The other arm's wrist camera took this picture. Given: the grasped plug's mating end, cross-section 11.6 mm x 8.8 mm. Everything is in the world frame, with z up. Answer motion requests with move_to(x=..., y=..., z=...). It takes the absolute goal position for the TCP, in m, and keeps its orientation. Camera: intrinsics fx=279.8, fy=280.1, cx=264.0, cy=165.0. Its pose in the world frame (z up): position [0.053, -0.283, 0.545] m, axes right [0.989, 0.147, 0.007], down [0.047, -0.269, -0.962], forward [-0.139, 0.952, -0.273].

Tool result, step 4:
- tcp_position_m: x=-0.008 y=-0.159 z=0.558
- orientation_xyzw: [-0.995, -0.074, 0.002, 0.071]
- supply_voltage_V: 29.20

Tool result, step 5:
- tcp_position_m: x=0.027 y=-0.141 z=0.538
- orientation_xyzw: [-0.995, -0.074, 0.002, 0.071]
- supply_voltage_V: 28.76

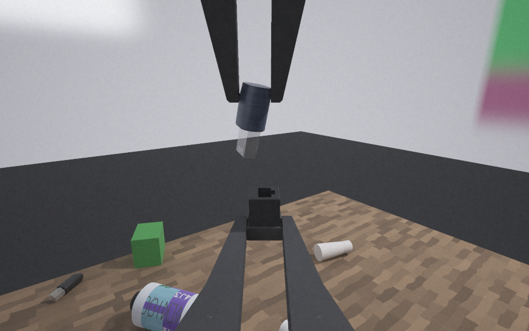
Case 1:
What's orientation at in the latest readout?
[-0.995, -0.074, 0.002, 0.071]

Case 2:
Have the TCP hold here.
move_to(x=0.027, y=-0.141, z=0.538)

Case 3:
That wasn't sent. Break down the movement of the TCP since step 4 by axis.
x=0.035 y=0.018 z=-0.020
